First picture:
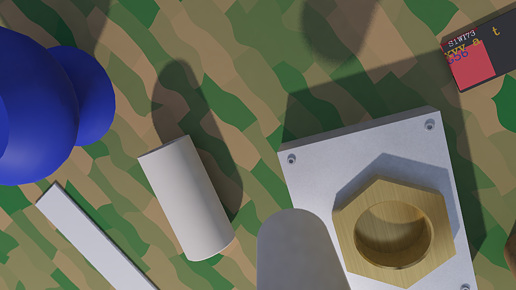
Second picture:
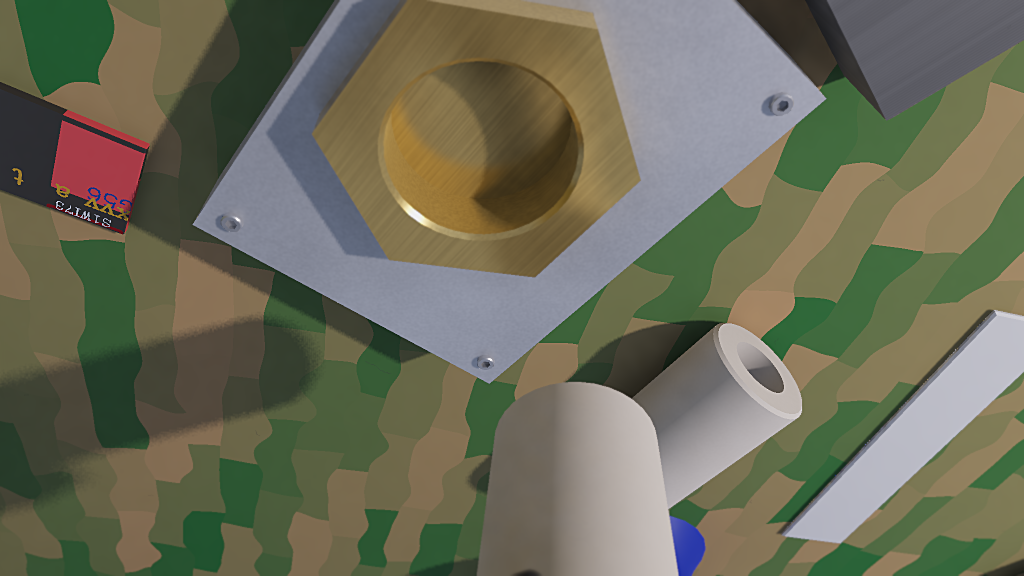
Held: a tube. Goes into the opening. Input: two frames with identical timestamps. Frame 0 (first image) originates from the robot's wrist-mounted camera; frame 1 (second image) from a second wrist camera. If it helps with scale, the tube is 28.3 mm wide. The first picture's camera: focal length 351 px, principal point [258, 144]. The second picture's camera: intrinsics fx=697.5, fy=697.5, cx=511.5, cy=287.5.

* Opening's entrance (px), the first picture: [392, 236]
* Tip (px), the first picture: [293, 241]
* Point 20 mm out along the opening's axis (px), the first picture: [402, 260]
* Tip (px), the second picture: [575, 445]
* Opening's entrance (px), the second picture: [481, 157]
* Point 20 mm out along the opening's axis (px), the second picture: [480, 227]
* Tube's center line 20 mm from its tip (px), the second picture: [576, 540]
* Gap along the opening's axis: 2.86 cm
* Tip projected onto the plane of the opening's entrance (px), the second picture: [561, 331]
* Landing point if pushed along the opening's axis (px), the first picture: [298, 210]
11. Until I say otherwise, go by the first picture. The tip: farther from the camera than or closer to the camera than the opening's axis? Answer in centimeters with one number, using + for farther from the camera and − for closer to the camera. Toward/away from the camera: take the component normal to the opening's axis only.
-1.57
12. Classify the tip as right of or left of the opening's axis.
Left
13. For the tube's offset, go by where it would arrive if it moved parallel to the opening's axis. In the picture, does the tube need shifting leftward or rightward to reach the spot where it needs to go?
It needs shifting rightward.
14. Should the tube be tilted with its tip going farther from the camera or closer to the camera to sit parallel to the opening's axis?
Farther
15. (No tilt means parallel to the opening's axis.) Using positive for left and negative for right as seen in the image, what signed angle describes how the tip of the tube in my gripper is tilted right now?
10.3°
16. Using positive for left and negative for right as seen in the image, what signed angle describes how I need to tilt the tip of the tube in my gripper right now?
-10.3°
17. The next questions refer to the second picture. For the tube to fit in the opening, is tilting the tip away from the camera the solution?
No
